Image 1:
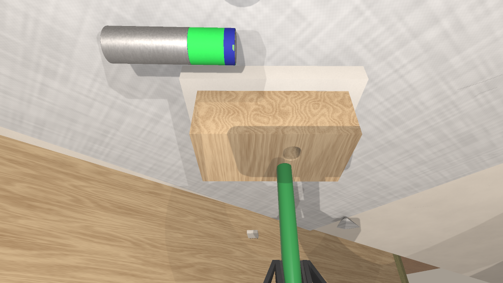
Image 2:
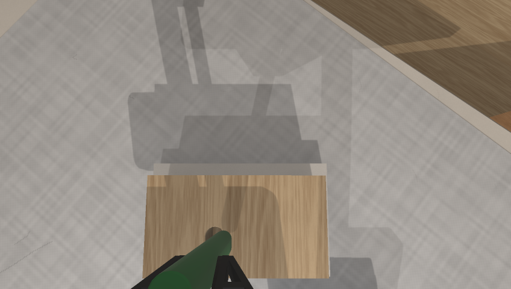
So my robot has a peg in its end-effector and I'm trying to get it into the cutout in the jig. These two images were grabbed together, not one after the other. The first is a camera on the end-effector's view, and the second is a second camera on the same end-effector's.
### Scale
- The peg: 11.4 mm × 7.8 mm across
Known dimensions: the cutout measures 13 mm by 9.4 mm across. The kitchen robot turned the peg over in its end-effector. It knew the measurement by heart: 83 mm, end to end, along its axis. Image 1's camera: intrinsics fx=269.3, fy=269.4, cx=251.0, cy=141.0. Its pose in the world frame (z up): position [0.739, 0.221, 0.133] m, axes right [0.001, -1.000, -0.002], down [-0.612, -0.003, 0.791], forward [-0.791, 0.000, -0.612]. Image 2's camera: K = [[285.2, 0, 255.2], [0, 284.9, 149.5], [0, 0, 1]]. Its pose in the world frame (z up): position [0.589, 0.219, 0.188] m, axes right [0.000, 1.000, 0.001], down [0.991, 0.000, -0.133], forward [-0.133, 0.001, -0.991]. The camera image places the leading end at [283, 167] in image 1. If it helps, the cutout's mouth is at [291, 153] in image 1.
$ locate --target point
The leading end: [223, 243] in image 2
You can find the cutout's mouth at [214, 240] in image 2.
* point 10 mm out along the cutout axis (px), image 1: [293, 168]
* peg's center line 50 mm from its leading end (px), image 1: [291, 267]
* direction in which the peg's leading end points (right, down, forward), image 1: [0.00, -0.83, 0.56]
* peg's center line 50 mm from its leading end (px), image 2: [203, 266]
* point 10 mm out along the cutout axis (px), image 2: [211, 244]
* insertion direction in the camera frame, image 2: [0.00, 0.13, 0.99]
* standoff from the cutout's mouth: 9.2 mm
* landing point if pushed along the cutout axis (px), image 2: [225, 239]
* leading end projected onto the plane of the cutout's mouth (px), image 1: [282, 154]

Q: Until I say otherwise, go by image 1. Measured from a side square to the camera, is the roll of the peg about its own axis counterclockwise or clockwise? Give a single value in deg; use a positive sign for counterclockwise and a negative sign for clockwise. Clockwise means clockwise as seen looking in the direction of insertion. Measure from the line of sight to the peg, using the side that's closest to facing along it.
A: -8

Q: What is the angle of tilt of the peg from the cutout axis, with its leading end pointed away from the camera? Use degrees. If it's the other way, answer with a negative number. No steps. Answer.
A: -3

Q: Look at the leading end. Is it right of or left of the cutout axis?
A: left

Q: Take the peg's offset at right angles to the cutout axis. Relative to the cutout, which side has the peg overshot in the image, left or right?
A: Left
